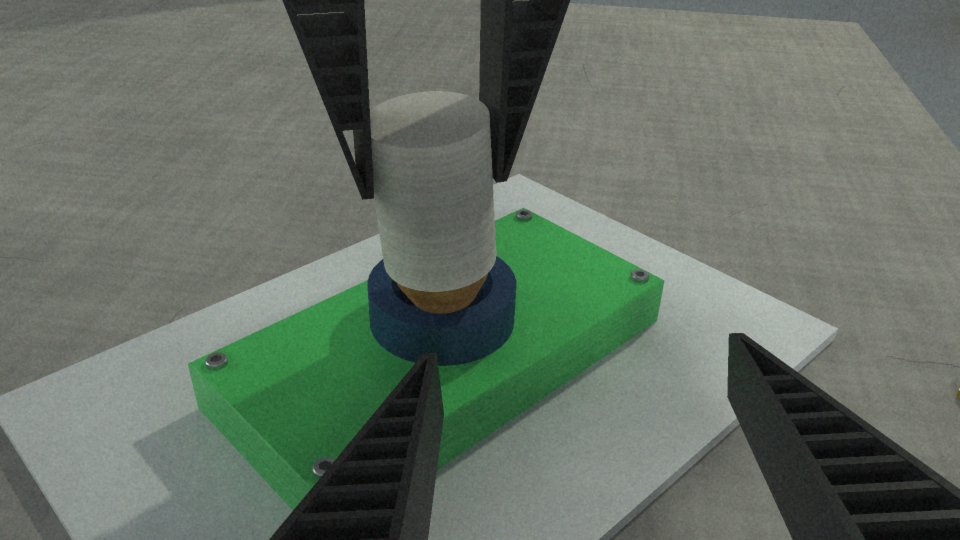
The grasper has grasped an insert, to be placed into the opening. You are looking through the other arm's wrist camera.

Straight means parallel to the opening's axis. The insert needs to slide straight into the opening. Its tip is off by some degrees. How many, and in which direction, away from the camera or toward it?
3 degrees, away from the camera.
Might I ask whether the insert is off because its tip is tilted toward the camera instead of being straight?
No
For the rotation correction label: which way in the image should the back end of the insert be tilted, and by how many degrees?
Right, 5°
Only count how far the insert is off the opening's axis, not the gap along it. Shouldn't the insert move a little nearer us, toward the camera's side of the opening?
No
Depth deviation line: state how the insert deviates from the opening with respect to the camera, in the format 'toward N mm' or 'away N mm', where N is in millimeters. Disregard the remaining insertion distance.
toward 6.6 mm
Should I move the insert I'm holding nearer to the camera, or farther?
I should move it farther.
